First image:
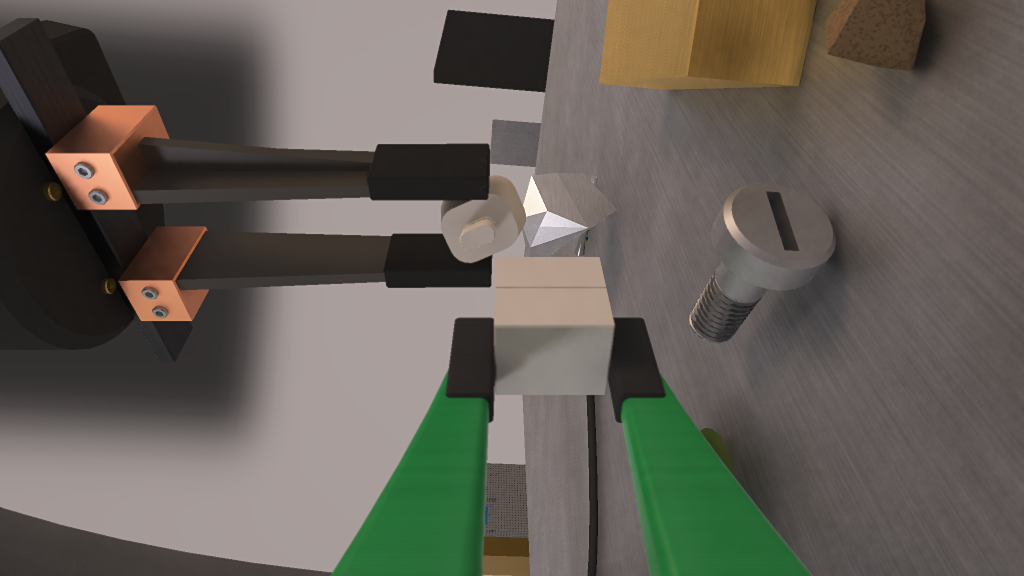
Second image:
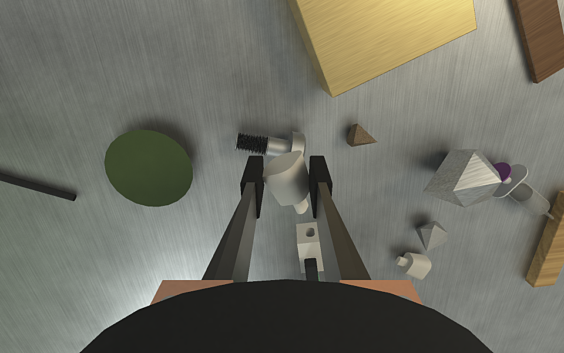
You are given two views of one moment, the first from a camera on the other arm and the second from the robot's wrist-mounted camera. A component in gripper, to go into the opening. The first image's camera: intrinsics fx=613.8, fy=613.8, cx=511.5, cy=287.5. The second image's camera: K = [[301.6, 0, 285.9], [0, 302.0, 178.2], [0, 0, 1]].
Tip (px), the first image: (477, 237)
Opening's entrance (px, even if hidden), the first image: (546, 290)
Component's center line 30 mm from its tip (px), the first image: (483, 214)
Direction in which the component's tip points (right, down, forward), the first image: [-0.01, 0.31, -0.95]
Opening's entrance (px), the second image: (310, 232)
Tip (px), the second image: (303, 209)
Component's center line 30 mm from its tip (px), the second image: (281, 163)
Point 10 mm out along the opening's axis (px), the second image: (308, 219)
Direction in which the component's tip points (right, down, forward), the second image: [0.40, 0.83, 0.38]
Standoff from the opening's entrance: 28.0 mm
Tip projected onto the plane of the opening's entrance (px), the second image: (307, 248)
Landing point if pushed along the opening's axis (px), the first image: (471, 300)
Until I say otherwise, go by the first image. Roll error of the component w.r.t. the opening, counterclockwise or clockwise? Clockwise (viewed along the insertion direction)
Clockwise
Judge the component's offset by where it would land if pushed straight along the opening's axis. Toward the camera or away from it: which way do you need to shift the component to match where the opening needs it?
Toward
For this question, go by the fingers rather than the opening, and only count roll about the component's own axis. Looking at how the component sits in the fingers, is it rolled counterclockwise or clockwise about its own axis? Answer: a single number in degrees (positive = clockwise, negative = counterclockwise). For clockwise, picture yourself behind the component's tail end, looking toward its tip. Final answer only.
24
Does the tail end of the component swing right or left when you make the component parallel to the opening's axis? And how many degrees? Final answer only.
Left, 1°
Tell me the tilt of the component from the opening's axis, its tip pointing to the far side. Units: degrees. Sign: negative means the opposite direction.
-16
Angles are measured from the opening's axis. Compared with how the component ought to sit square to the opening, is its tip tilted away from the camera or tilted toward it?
Toward it
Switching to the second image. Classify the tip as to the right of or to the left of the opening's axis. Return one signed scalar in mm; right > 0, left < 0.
-2.6
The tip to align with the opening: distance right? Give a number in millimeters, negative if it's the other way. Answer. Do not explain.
2.6
